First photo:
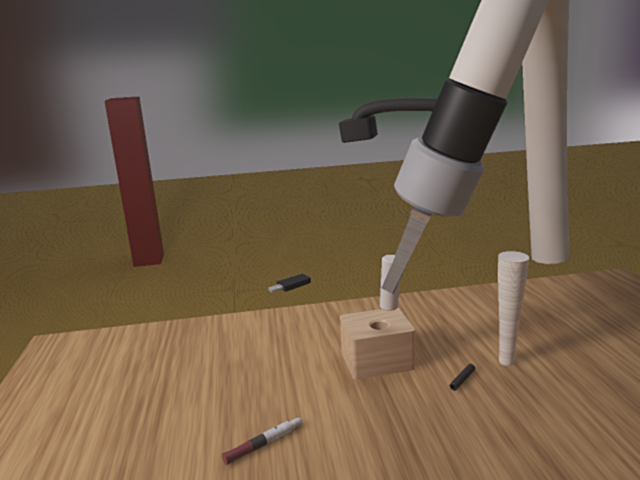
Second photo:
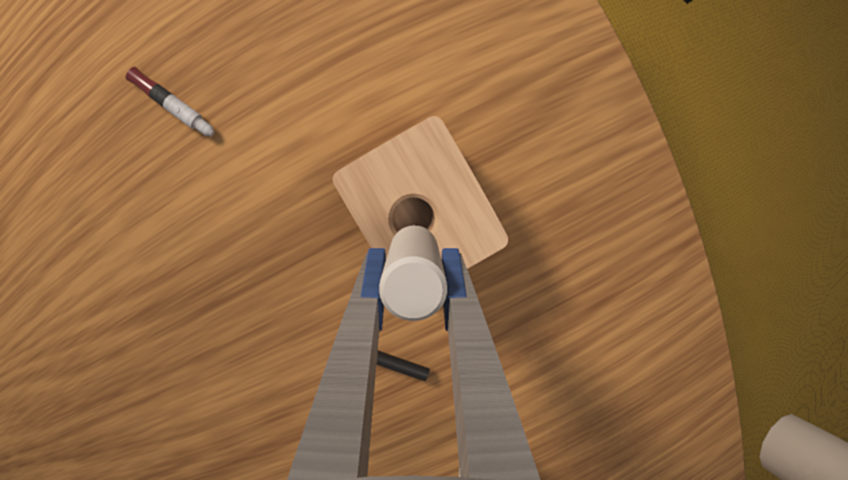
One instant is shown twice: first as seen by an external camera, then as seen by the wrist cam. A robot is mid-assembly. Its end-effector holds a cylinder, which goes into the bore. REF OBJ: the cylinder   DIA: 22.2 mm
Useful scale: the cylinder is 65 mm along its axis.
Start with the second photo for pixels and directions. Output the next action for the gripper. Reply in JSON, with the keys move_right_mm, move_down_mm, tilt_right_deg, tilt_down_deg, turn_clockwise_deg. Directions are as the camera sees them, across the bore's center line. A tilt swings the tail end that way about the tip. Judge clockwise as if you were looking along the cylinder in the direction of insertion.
{"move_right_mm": -0.5, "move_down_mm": -11.9, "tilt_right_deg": 0, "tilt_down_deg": -4, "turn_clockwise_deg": 0}
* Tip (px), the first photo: [388, 307]
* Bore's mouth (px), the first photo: [379, 324]
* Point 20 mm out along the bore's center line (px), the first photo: [379, 310]
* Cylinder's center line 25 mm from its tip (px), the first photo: [390, 288]
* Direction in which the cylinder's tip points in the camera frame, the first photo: [-0.01, 0.94, 0.35]
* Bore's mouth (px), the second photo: [413, 218]
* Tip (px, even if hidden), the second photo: [414, 248]
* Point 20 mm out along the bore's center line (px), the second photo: [413, 222]
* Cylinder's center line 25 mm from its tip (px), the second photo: [414, 261]
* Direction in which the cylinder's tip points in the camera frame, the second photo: [0.01, -0.19, 0.98]
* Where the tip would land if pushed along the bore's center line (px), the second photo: [414, 241]
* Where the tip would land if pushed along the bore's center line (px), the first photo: [389, 325]

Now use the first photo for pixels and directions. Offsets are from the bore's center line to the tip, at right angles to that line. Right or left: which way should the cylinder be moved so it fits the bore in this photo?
left

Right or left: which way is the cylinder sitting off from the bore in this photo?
right

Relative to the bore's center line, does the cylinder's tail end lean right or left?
Right
